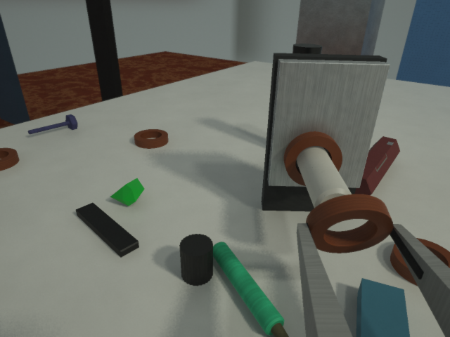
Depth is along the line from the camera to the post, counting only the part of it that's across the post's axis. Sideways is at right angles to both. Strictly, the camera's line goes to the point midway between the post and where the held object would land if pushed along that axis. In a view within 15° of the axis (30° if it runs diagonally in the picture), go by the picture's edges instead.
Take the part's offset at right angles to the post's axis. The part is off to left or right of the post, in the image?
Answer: Right

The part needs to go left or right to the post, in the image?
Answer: Left

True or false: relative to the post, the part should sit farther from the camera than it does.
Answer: True

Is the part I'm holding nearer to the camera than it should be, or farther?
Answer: It's nearer than it should be.

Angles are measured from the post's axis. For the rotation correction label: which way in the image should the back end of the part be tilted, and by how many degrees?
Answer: Right, 8°

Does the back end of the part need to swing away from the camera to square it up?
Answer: No

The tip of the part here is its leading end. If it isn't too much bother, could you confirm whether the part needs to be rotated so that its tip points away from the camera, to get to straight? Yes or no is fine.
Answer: Yes
